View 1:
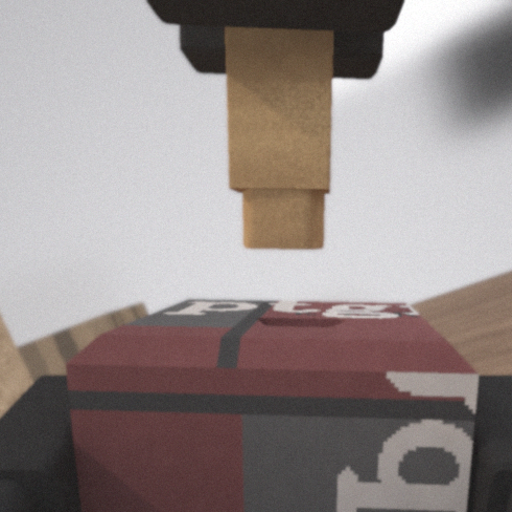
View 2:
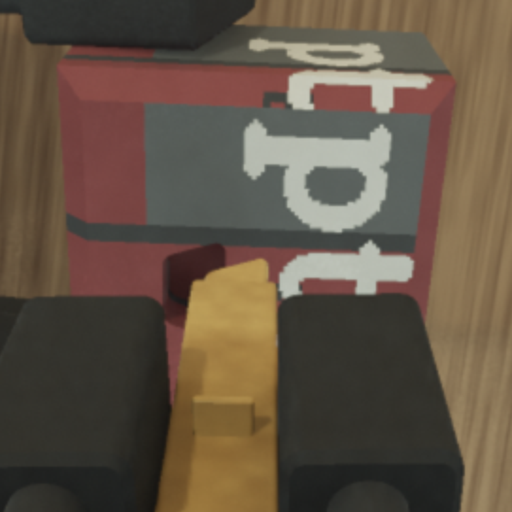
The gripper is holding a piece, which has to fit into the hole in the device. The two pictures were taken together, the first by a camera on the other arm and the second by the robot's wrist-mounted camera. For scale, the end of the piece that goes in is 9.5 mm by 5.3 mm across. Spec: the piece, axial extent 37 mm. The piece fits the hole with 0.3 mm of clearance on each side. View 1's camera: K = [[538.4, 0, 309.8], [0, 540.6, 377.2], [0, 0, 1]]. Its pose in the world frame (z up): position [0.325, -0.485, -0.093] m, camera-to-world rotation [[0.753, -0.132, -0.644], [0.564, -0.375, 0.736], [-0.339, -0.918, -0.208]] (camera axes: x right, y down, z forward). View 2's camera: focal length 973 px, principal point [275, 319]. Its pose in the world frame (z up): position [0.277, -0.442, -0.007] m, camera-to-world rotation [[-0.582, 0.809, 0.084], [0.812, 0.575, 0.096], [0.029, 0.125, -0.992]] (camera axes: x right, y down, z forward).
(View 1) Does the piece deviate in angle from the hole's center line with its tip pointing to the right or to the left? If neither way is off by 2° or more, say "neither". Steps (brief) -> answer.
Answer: Tip at [281, 248]
20 mm back along its center line: [281, 50]
If it were straight, that would be at [281, 50]
The difference has a component of 0.0 px to the right
At about 9.64 px/mm, that's 0.0 / 9.64 = 0.0 mm
Its back end leans asin(0.0 / 20) = 0° that way
So: neither
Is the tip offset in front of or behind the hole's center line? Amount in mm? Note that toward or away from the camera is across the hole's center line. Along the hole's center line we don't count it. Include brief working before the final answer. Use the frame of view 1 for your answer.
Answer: View 1: tip at [281, 248], hole at [300, 322]
View 2: tip at [235, 305], hole at [194, 291]
Let g be the gap along the axis, d the offset away from view 1's camera, and s the offset to the right in view 1
s ≈ -2.1 mm
In view 1 it looks 8.2 mm out along the axis: 0.99 g + 0.15 d = 8.2
In view 2 it looks 3.8 mm across the axis (right is positive): 0.98 d + 0.22 s = 3.8
Solving: g = 7.6 mm, d = 4.3 mm
So: 4.3 mm behind
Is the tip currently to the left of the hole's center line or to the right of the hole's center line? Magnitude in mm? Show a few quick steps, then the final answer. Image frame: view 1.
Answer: Tip at [281, 248], hole at [300, 322]
Gap along the axis ≈ 7.6 mm
Pushed straight in, it lands at [281, 316]
Its miss has a component of 18.6 px to the left
Scale that way ≈ 8.86 px/mm
Offset = 18.6 / 8.86 = 2.1 mm
So: 2.1 mm left
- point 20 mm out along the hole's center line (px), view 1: [302, 122]
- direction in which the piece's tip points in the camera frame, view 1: [-0.01, 0.97, 0.25]
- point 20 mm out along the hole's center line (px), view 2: [176, 405]
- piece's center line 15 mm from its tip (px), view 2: [229, 398]
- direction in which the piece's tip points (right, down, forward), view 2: [-0.01, -0.47, 0.89]
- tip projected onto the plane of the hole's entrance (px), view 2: [238, 269]
